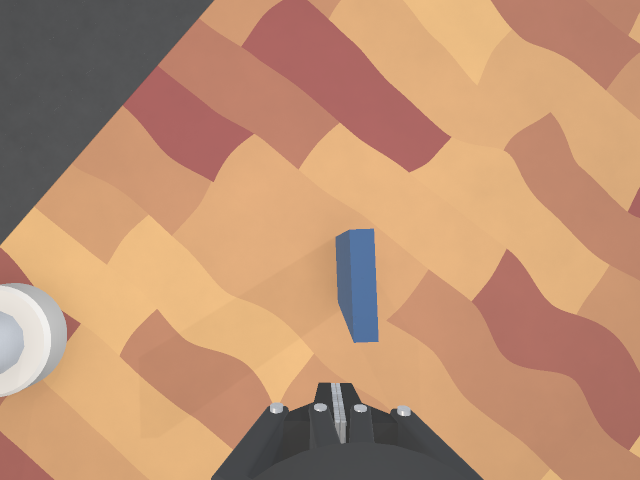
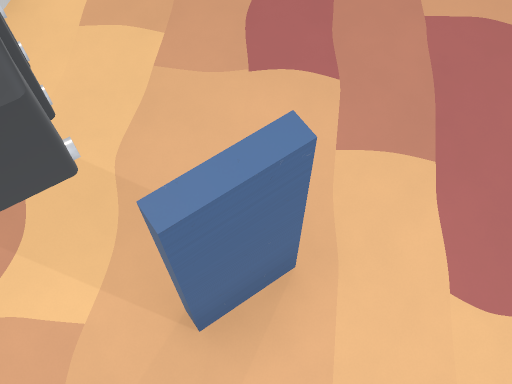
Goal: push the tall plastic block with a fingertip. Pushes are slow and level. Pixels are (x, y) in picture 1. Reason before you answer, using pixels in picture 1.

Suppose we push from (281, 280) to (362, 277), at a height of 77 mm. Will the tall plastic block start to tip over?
Center of mass: (351, 275)
The push is 77 mm up, and the edge of the base is 6 mm past the center of mass.
Tipping takes table friction over about 0.1, and most tables have more.
Answer: Yes
